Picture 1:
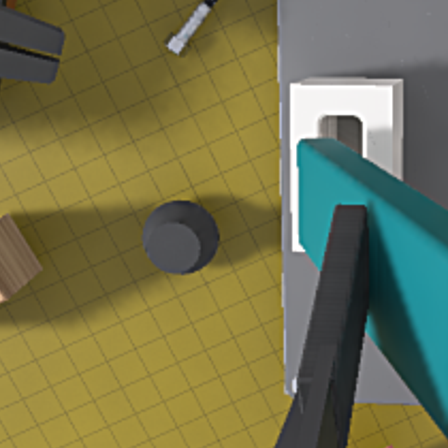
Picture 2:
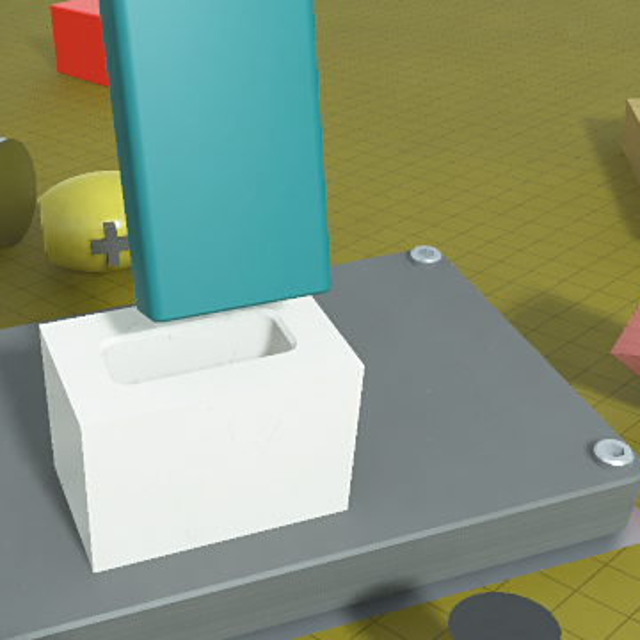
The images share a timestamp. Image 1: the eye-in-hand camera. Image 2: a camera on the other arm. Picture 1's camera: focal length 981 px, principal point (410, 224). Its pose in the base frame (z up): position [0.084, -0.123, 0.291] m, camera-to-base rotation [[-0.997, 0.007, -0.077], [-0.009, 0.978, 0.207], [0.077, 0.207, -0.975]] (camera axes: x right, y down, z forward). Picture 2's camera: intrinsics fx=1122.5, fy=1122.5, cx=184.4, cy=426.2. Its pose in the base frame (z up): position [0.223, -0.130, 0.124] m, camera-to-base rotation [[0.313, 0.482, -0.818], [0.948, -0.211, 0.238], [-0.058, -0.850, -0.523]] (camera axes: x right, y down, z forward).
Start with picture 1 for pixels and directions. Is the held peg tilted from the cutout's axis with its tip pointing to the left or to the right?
left

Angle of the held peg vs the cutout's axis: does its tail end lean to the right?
yes

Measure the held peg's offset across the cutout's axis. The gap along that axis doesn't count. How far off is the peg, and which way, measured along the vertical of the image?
4.0 mm toward the bottom

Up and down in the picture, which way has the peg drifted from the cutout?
Down

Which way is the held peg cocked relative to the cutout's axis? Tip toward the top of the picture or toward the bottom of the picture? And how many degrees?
up, 1 deg

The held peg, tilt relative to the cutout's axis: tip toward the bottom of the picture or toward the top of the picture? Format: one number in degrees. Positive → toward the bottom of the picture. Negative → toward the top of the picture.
-1

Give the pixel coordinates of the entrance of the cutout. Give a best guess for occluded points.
(341, 170)

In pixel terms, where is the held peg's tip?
(317, 192)

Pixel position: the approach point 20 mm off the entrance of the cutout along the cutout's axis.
(328, 183)

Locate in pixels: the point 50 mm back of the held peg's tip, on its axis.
(368, 240)

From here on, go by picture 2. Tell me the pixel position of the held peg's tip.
(234, 301)

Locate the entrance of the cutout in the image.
(197, 344)

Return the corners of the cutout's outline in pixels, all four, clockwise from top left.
(99, 342), (269, 308), (296, 347), (118, 384)

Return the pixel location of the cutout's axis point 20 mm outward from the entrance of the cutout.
(197, 226)

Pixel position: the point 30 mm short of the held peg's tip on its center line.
(213, 79)

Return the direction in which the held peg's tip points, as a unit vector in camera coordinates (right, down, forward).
[0.11, 0.94, 0.34]

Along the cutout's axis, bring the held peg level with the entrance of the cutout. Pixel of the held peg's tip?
(233, 356)

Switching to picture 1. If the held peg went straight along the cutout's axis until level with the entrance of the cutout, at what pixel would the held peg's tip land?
(324, 185)

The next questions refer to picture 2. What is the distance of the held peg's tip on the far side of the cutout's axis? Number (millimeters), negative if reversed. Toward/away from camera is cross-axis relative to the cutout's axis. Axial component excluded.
-2.7

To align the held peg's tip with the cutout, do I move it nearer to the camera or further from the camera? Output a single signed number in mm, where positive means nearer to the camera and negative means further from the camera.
-2.7

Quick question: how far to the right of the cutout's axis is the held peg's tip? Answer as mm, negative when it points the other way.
5.3

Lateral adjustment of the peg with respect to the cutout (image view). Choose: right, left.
Left
